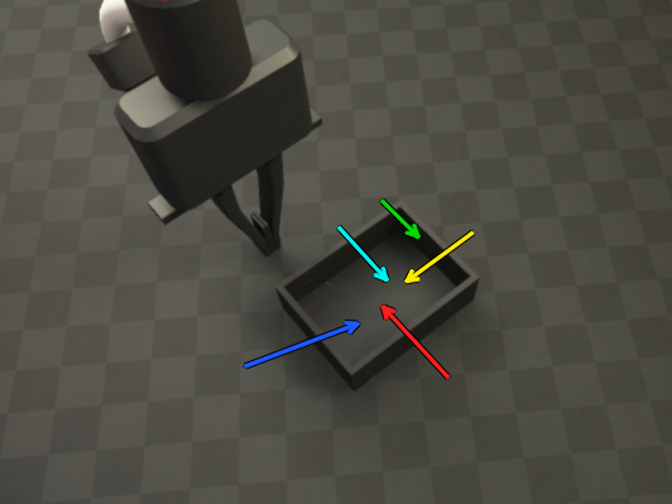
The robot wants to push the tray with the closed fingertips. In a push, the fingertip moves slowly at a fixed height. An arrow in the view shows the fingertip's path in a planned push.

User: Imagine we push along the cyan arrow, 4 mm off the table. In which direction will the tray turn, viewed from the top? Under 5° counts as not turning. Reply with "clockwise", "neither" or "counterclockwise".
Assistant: clockwise
